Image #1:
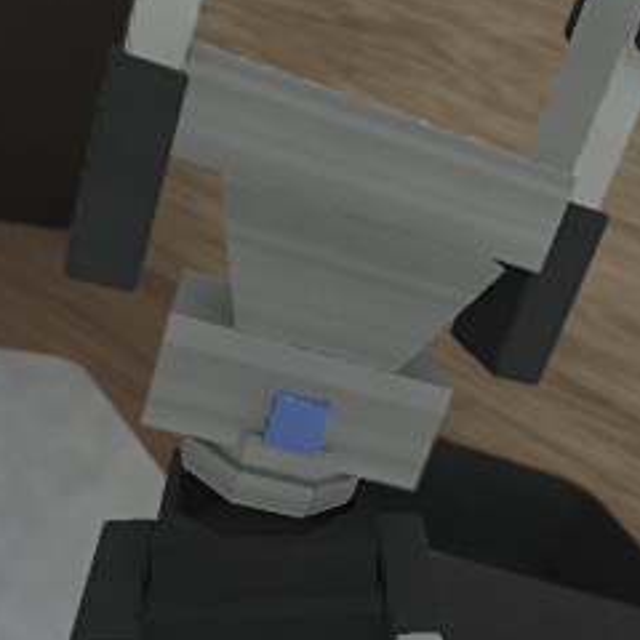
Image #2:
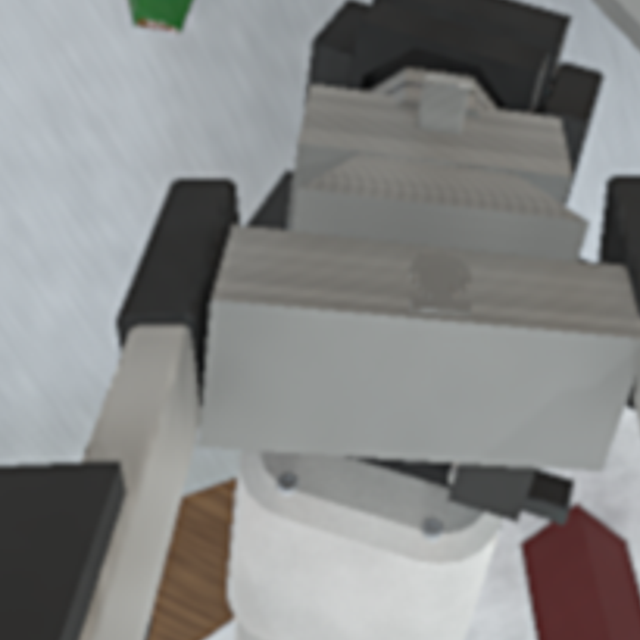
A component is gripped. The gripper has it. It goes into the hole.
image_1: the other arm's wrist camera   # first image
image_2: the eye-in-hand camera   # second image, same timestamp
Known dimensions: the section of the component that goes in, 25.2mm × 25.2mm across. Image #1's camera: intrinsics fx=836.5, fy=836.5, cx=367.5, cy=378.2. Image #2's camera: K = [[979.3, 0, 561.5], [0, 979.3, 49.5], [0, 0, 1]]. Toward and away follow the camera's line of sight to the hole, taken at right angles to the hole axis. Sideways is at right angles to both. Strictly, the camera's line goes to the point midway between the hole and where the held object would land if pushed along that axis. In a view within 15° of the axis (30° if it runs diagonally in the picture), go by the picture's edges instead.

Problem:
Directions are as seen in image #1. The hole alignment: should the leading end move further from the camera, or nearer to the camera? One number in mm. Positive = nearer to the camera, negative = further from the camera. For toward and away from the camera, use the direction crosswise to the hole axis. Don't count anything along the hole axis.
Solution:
-0.1
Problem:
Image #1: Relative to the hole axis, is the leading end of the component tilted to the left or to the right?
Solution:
left
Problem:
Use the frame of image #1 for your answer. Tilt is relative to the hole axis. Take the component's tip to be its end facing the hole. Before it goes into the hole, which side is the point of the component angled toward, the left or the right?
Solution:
It's angled toward the left.
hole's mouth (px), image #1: (265, 490)
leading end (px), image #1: (265, 469)
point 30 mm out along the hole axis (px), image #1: (265, 297)
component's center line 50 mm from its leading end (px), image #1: (372, 140)
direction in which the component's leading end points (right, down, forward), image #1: [-0.32, 0.90, 0.31]
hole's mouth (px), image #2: (432, 125)
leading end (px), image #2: (426, 136)
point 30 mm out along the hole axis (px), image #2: (373, 226)
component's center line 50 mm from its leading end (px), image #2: (424, 365)
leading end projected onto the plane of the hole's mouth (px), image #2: (432, 126)
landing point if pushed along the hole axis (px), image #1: (265, 490)
